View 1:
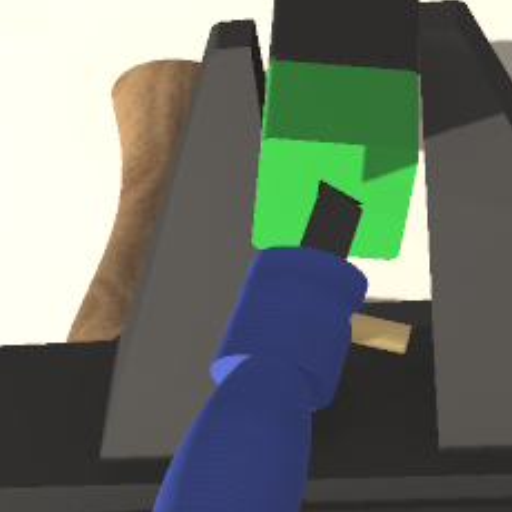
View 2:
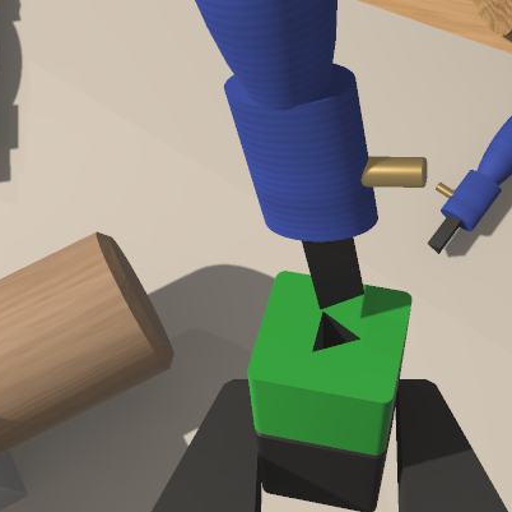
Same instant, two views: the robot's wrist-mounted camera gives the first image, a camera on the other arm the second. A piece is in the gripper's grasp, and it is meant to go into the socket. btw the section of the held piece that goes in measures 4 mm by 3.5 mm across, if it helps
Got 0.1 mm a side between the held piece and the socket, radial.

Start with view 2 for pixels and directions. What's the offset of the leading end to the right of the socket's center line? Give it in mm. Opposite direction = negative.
0.4
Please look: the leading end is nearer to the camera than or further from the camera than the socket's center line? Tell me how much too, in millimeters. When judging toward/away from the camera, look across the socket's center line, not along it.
Further, 2.3 mm
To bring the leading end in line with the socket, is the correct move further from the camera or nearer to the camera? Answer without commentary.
Nearer
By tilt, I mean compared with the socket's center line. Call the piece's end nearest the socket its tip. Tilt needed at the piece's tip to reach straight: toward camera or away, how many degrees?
Away, 5°
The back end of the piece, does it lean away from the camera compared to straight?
Yes
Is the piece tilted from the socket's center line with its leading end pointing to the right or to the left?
Right
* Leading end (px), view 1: (334, 203)
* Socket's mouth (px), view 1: (332, 201)
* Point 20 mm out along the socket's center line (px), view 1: (323, 386)
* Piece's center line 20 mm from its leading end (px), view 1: (273, 377)
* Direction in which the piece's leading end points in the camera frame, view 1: [0.29, -0.76, 0.58]
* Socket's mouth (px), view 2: (332, 333)
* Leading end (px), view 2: (338, 293)
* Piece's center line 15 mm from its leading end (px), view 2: (305, 152)
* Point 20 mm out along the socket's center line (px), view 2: (336, 162)
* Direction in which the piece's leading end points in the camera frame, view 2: [0.17, 0.58, 0.80]
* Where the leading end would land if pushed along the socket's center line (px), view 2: (337, 312)
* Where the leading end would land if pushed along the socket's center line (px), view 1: (335, 179)
